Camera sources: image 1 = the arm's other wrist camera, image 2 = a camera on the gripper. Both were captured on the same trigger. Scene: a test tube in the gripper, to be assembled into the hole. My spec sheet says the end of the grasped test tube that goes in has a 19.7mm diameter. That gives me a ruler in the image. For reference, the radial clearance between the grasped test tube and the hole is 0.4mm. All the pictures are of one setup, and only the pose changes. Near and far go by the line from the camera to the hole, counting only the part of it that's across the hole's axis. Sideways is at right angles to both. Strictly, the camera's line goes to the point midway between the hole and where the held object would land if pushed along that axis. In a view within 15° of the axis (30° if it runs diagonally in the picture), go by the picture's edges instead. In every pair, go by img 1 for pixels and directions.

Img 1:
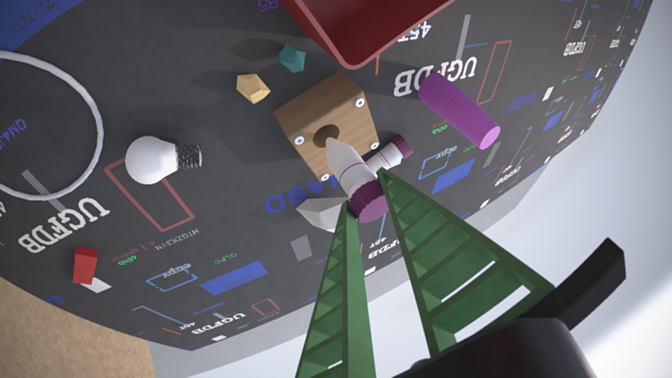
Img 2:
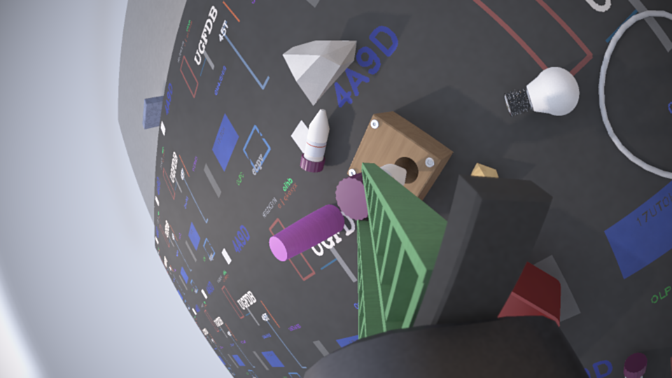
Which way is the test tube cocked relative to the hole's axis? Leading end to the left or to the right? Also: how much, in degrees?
0.0°

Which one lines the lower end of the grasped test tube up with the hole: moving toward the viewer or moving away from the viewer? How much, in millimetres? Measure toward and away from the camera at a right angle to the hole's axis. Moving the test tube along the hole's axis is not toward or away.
0.0 mm

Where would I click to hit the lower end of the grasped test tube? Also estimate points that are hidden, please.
(328, 140)

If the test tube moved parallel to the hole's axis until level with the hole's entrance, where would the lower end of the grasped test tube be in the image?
(326, 136)

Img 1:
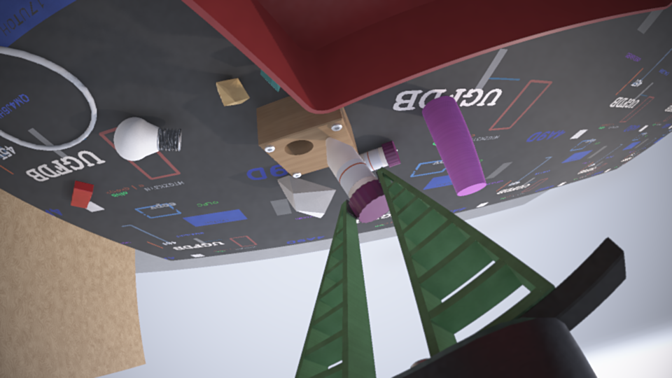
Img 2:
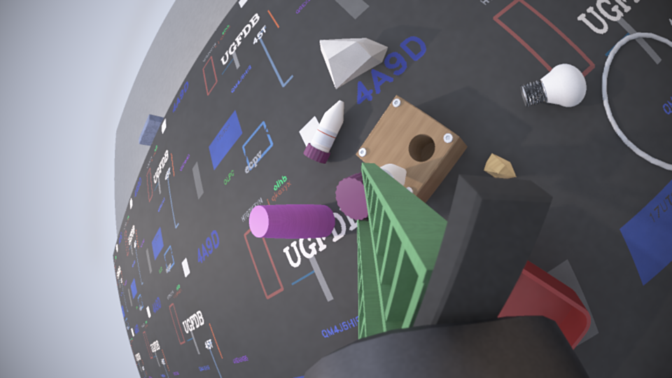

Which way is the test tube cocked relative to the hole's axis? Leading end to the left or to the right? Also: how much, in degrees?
16.6° left

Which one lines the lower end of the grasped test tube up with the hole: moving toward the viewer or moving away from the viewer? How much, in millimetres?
4.9 mm away

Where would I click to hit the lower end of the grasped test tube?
(328, 140)

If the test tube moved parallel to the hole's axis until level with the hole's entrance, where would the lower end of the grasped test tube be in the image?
(328, 138)

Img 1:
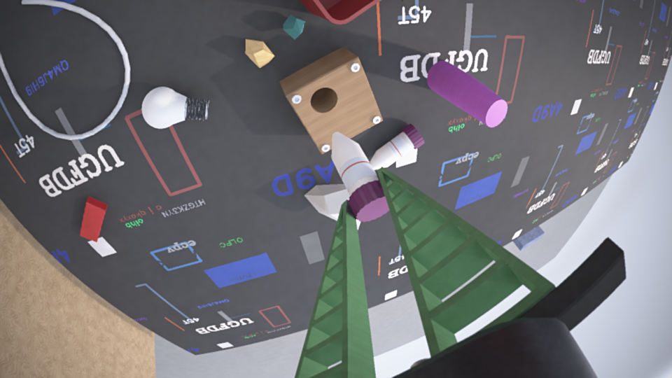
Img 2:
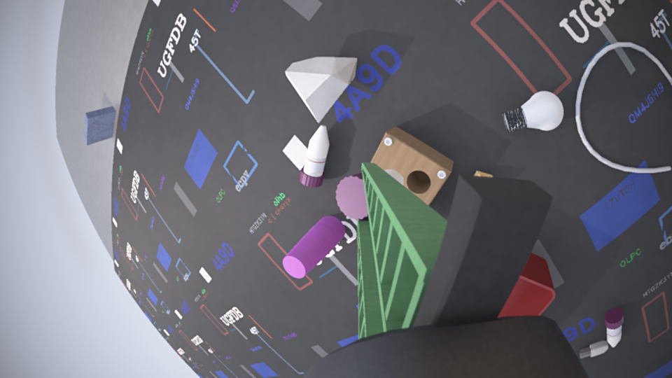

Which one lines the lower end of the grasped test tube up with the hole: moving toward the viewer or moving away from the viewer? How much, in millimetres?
12.3 mm toward

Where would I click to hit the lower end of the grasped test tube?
(335, 134)

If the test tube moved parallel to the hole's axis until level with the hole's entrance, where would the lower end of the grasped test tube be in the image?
(324, 117)

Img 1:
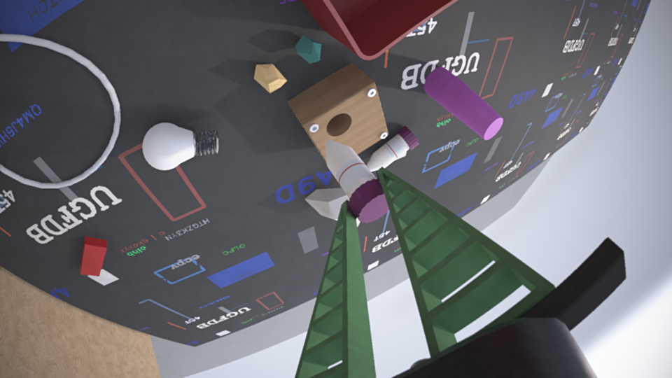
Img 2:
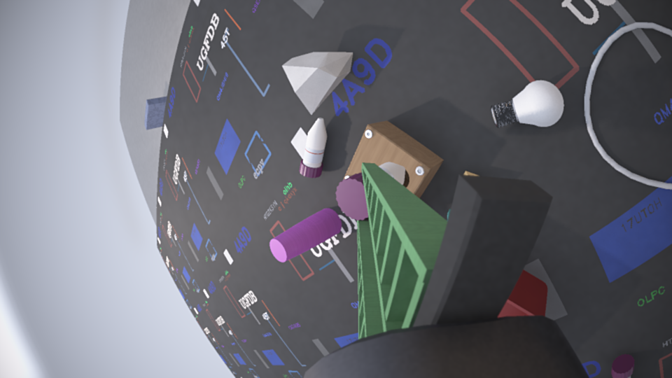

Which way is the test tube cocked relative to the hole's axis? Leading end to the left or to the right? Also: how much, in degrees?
1.2° left

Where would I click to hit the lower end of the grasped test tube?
(328, 142)

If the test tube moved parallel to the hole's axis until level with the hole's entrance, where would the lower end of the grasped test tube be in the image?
(321, 133)

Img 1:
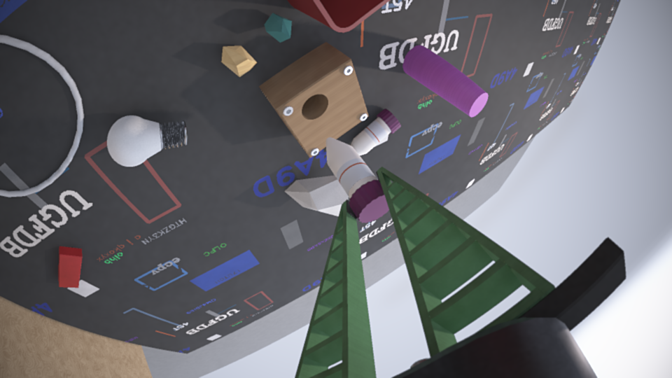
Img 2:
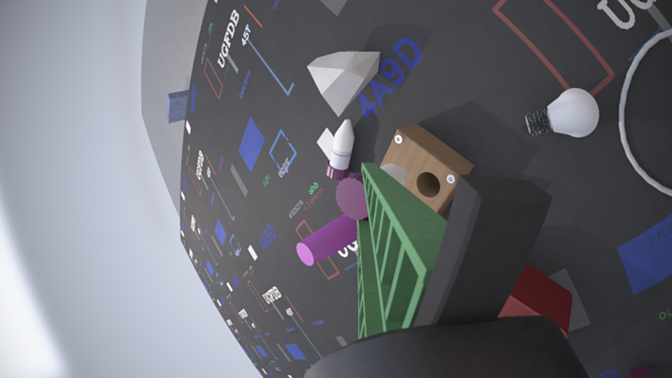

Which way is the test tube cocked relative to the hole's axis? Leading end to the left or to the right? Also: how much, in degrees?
3.8° right

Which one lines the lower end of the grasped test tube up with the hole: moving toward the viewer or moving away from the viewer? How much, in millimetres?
16.0 mm toward

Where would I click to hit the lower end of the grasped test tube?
(328, 140)

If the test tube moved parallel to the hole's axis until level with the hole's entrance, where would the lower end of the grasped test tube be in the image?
(317, 126)

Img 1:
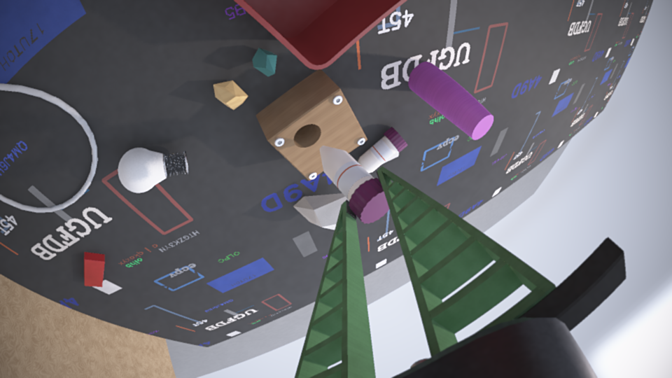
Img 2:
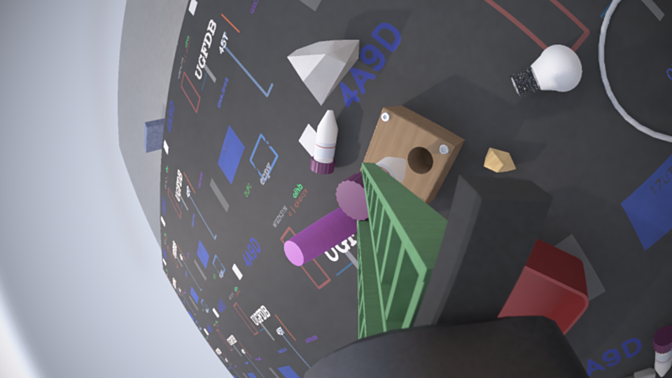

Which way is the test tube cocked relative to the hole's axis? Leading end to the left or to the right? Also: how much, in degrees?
7.2° left

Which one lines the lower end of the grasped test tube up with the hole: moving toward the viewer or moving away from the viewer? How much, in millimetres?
8.1 mm toward

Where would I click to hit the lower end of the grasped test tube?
(322, 148)

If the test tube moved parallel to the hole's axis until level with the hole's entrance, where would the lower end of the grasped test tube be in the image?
(316, 139)
